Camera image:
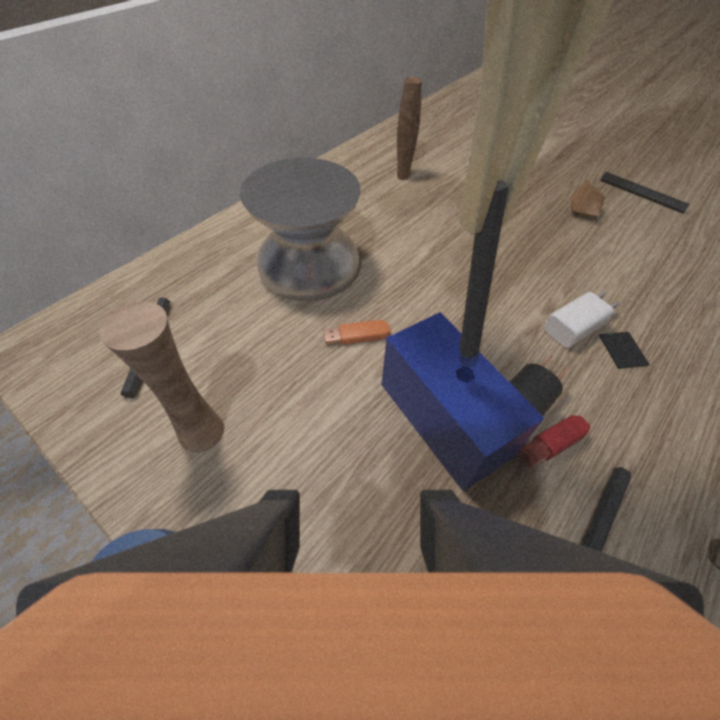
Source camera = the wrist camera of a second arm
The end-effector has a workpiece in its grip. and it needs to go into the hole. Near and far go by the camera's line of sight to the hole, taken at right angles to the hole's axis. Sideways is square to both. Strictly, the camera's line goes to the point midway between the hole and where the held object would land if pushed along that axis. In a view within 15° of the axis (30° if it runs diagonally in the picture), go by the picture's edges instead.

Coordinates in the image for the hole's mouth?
[465, 374]

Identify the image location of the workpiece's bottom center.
[468, 352]

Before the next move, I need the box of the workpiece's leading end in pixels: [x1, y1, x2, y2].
[459, 345, 478, 358]

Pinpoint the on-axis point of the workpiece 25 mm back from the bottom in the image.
[474, 314]

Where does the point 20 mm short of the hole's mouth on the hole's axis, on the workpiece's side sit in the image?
[473, 353]

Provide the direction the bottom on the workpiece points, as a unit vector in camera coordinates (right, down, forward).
[0.07, 0.71, 0.70]

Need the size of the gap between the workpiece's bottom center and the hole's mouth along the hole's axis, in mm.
23 mm

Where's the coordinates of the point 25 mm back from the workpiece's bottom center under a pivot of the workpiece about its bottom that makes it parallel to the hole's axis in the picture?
[480, 320]

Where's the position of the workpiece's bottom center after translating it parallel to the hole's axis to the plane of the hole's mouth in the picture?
[459, 377]

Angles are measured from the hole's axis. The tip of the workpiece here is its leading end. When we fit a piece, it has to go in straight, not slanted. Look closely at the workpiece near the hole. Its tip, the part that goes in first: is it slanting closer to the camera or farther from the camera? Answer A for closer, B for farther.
A

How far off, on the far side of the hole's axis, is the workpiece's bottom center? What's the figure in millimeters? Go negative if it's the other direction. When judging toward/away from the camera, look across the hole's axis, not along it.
-3

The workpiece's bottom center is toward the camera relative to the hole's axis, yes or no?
Yes

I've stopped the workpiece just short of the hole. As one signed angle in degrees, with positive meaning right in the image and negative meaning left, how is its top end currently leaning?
-8°
